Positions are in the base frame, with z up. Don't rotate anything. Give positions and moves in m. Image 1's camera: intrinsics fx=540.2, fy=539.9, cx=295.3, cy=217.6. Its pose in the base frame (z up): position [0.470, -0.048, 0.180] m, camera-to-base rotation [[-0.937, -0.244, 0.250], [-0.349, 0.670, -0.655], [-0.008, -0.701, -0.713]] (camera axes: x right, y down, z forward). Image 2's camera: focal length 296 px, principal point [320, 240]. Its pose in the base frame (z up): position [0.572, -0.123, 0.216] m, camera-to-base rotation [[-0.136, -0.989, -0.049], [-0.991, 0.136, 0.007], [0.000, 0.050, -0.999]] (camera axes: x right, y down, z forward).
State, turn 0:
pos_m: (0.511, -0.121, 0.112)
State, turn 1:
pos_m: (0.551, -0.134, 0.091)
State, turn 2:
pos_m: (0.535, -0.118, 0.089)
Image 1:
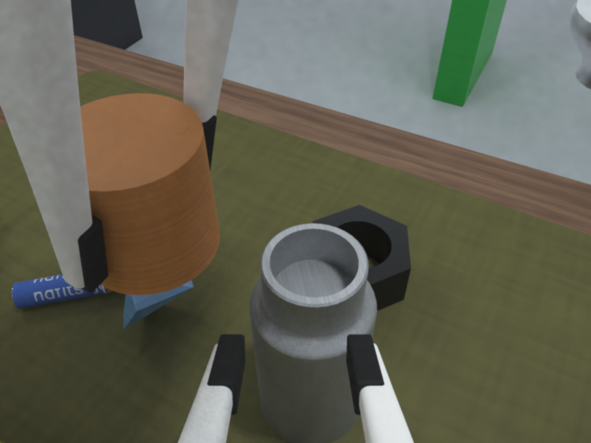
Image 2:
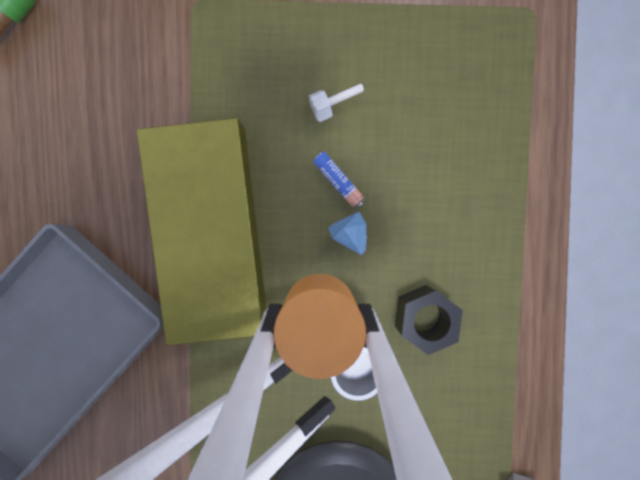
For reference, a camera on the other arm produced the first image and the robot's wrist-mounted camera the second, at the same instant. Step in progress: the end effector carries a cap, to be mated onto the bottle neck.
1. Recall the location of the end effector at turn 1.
(0.551, -0.134, 0.091)
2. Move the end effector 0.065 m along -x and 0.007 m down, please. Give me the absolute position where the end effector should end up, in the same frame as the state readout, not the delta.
(0.470, -0.118, 0.082)
